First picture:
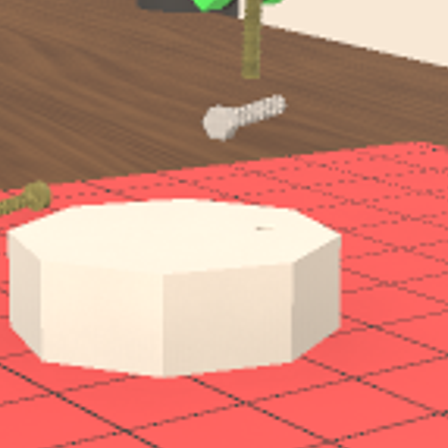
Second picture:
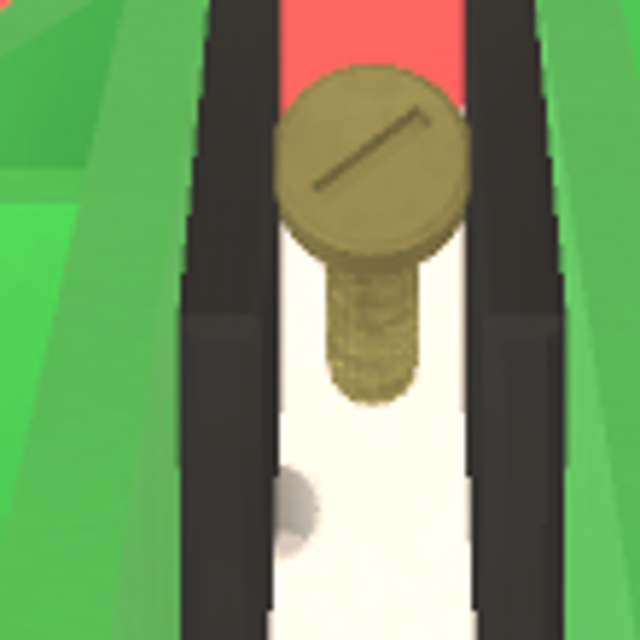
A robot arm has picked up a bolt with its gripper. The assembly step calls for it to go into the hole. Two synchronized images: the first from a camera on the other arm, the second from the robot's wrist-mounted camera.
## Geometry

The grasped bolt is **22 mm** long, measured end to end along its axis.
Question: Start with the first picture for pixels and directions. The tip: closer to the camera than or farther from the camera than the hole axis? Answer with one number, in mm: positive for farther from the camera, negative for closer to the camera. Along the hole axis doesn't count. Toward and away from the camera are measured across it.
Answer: -3
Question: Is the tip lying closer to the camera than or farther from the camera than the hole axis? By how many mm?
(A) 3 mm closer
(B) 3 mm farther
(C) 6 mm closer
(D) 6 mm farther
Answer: A
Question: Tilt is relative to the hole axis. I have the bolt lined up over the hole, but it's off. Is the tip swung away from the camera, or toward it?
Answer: Away from the camera.
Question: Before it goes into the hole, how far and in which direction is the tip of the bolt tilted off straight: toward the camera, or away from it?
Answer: 2° away from the camera
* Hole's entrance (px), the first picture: (265, 227)
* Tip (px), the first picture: (250, 76)
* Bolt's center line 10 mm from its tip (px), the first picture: (253, 12)
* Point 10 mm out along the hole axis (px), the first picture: (265, 166)
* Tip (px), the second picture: (372, 364)
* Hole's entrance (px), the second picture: (272, 508)
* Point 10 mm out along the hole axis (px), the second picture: (265, 454)
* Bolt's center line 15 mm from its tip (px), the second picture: (372, 229)
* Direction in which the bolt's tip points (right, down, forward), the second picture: [0.00, 0.31, 0.95]
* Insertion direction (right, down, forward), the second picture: [0.00, 0.27, 0.96]
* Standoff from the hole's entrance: 24 mm
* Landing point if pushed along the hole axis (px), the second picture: (374, 507)
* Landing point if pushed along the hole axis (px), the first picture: (249, 231)
